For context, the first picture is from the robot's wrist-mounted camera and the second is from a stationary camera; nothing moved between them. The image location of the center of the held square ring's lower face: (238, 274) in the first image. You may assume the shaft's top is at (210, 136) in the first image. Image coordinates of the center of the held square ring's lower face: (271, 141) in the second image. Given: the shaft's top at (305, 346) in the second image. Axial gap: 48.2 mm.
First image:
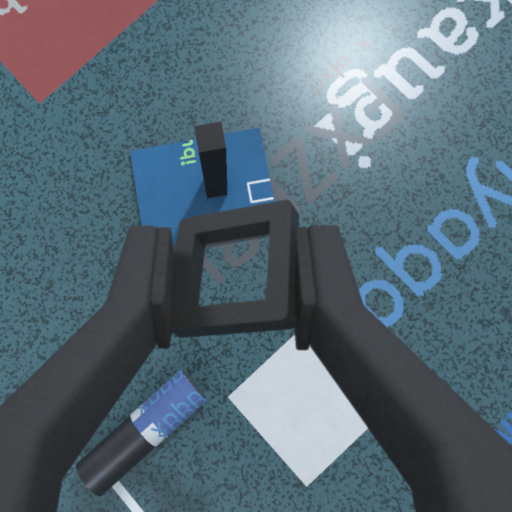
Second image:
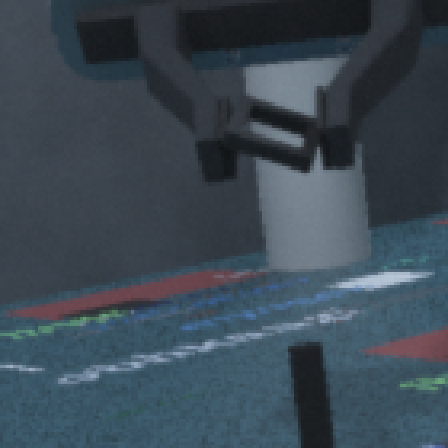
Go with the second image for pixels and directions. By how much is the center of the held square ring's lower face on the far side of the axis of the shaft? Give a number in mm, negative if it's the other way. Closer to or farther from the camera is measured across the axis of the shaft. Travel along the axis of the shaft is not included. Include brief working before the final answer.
The second image: bottom at (271, 141), shaft at (305, 346)
The first image: bottom at (238, 274), shaft at (210, 136)
Let g be the gap along the axis, d the offset away from the second image's camera, and s the offset to the right in the second image
s ≈ -2.1 mm
In the second image it looks 55.1 mm out along the axis: 0.98 g + 0.17 d = 55.1
In the first image it looks -26.6 mm out along the axis: 0.32 g - 0.95 d - 0.01 s = -26.6
Solving: g = 48.5 mm, d = 44.4 mm
Final answer: 44.4
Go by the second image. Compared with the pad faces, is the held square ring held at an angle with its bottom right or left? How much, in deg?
Hard to tell from this view: probably between 51° left and 9° left. A closer look or another angle would help.
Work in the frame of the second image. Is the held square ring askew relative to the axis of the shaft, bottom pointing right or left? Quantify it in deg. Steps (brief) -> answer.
Bottom at (271, 141)
10 mm back along its center line: (282, 108)
If it were straight, that would be at (267, 103)
The difference has a component of 14.3 px right
At about 3.8 px/mm, that's 14.3 / 3.8 = 3.8 mm
Its tail end leans asin(3.8 / 10) = 22° that way, so its bottom points left
Final answer: 22° left
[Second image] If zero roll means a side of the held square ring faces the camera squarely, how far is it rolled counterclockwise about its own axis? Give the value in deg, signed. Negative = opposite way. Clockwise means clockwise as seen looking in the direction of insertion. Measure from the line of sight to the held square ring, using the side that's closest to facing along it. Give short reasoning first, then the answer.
Across its bottom, its midline runs from (228, 126) to (315, 155)
Square to the camera, that would run from (228, 126) to (315, 155)
So it's rolled about 0°
Final answer: 0
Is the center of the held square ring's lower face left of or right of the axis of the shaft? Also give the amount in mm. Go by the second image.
2.1 mm left
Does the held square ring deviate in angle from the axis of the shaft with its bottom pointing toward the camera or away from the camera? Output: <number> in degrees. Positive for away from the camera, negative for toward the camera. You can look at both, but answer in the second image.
26
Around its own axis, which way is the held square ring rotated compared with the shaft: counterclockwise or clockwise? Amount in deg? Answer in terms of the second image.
10° clockwise
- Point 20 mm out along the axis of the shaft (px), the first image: (207, 111)
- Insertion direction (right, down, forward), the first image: [0.08, 0.16, 0.98]
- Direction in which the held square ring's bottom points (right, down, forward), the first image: [0.48, 0.49, 0.73]
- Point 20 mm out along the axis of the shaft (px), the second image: (295, 265)
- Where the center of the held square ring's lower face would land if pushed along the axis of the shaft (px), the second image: (293, 318)
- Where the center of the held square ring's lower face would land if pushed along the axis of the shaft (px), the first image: (236, 291)
